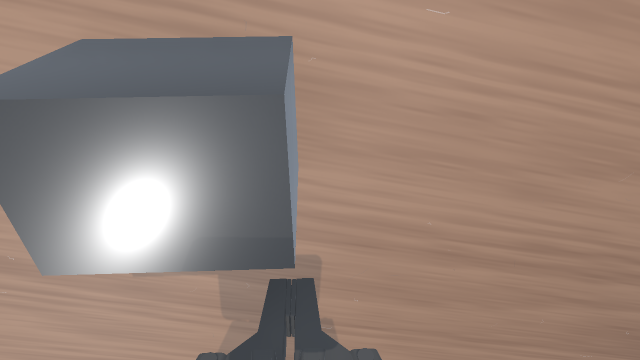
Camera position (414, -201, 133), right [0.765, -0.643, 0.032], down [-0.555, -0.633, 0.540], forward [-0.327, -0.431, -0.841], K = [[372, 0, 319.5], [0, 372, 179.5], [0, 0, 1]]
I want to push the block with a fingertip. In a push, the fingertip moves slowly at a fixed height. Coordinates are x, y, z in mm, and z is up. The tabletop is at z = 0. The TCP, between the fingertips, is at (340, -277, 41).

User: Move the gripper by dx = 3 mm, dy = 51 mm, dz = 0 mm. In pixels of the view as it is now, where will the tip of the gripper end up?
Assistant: (184, 198)

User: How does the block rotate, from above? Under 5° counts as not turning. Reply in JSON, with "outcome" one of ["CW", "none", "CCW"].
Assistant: {"outcome": "none"}

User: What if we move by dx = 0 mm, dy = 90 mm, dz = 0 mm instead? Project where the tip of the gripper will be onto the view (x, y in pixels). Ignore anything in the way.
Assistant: (55, 111)

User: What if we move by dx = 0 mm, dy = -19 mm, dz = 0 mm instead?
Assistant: (325, 314)

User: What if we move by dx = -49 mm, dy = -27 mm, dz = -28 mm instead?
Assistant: (258, 318)

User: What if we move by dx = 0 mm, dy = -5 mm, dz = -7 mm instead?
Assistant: (301, 280)
